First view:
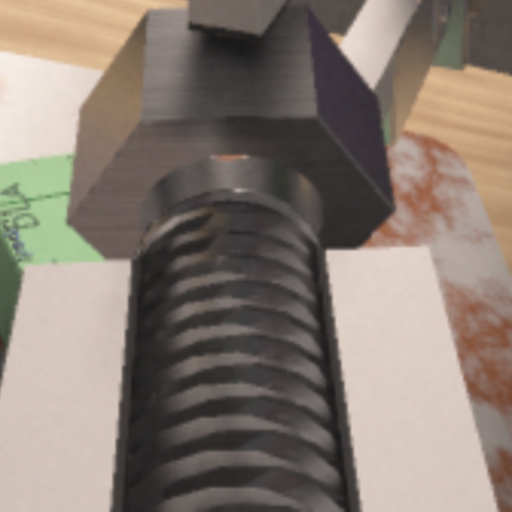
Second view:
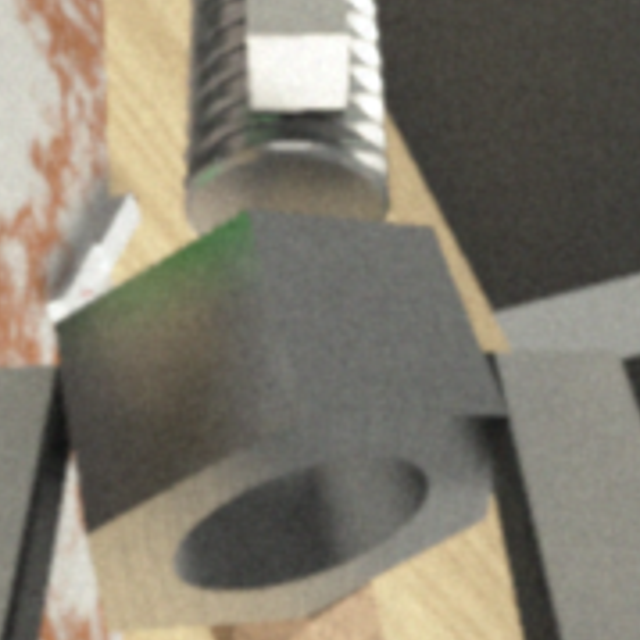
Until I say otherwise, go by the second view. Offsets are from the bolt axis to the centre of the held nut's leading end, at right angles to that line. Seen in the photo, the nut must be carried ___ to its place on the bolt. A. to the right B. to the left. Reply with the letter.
A
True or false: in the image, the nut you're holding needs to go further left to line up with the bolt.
False
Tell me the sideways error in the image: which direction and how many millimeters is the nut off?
Left, 4 mm
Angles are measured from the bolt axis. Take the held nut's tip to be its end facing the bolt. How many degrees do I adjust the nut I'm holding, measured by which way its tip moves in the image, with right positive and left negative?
14°
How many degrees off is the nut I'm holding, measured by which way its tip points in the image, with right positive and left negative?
-14°
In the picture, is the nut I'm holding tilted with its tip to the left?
Yes
